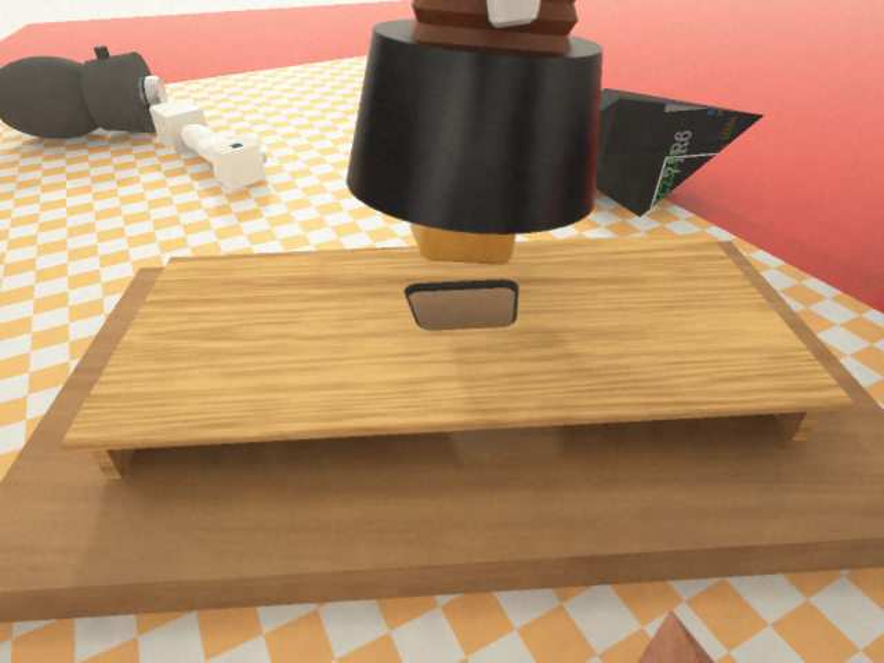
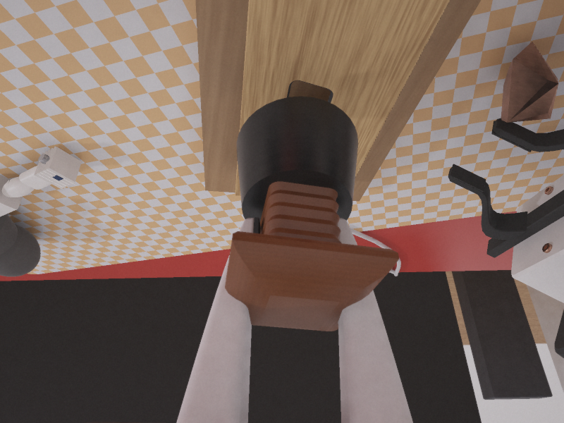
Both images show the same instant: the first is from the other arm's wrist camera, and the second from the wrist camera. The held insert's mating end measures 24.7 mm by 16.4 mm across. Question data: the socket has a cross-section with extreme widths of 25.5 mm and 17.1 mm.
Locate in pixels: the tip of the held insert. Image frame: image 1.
[464, 246]

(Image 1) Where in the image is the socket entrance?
[463, 303]

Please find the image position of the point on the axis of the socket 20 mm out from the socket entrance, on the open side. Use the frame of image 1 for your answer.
[464, 225]

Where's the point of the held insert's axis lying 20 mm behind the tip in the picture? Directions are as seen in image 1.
[474, 157]

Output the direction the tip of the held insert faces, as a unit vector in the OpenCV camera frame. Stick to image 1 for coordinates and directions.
[-0.08, 0.82, 0.57]

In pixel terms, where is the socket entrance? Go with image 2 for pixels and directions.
[307, 107]

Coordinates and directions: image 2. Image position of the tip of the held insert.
[296, 126]

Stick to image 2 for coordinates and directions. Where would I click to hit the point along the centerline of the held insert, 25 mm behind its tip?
[296, 172]

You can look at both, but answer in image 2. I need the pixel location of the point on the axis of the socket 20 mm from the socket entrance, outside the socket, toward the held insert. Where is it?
[309, 143]

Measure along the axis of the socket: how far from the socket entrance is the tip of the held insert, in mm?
12 mm

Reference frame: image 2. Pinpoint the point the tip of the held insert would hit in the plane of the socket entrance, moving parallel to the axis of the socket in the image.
[295, 105]

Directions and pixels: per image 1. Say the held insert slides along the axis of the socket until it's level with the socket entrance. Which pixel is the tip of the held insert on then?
[463, 291]

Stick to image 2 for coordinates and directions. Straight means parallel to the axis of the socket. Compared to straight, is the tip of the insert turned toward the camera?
No

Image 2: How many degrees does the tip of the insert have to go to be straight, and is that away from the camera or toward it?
6°, toward the camera

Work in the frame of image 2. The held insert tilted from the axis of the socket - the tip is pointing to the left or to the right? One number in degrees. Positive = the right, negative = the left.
1

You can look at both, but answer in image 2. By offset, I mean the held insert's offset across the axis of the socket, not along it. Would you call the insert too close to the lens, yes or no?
Yes

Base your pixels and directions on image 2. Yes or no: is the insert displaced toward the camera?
Yes

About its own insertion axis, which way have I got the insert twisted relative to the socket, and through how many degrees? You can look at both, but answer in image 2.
Clockwise, through 2 degrees.

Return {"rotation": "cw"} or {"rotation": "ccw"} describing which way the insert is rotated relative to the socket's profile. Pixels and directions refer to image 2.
{"rotation": "cw"}
